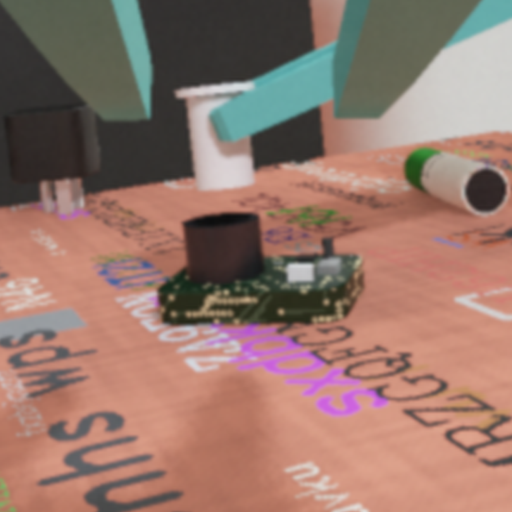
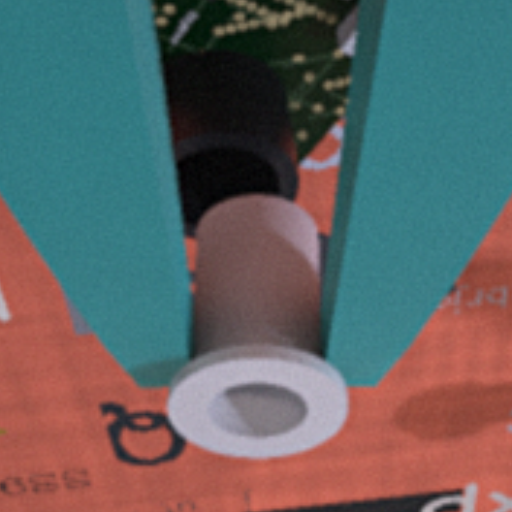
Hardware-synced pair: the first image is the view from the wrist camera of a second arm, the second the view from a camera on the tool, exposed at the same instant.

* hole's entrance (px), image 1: (221, 219)
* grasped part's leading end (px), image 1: (225, 186)
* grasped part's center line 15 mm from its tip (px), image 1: (219, 132)
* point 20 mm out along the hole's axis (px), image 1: (213, 149)
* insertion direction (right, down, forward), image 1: [0.10, 0.99, 0.11]
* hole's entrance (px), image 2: (220, 189)
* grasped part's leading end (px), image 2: (257, 236)
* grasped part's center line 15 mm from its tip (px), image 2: (257, 326)
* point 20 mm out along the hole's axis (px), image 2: (231, 304)
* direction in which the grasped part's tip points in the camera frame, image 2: [-0.01, -0.83, 0.56]
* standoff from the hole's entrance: 10.0 mm
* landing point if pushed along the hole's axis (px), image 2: (250, 181)
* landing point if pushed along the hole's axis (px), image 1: (229, 221)

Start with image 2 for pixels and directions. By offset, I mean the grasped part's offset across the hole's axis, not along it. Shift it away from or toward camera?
Away

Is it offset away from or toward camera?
Toward

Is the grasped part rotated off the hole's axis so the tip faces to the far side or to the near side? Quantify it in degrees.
far side, 1.2°

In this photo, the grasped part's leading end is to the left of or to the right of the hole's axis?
right

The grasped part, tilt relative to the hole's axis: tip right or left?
right

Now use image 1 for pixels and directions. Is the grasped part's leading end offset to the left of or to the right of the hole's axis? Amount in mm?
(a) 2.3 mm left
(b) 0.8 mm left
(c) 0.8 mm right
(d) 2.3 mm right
d

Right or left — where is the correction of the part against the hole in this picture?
Left

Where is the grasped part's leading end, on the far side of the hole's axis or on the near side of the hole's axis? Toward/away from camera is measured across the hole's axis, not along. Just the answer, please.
near side

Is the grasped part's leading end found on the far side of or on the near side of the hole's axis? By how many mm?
near side, 3.8 mm
